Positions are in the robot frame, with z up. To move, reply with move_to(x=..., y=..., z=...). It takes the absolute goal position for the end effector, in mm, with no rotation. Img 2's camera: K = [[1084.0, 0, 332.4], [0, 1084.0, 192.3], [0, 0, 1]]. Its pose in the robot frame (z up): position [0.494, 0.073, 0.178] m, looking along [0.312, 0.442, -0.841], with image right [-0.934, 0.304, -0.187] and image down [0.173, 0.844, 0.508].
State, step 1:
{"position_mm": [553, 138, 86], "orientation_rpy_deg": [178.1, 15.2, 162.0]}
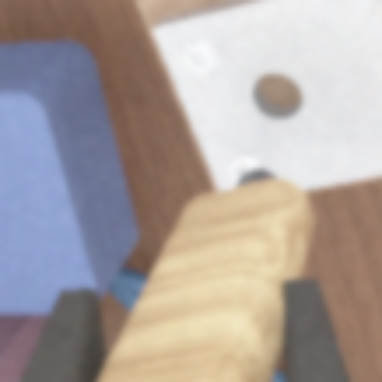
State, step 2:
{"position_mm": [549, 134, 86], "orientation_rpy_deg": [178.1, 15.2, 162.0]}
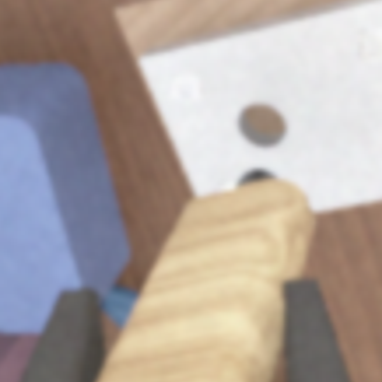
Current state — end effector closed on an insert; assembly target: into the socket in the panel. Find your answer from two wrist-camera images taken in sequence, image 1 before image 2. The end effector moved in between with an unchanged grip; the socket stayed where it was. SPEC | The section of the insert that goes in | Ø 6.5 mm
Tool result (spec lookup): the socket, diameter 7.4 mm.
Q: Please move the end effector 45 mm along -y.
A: move_to(x=549, y=89, z=86)
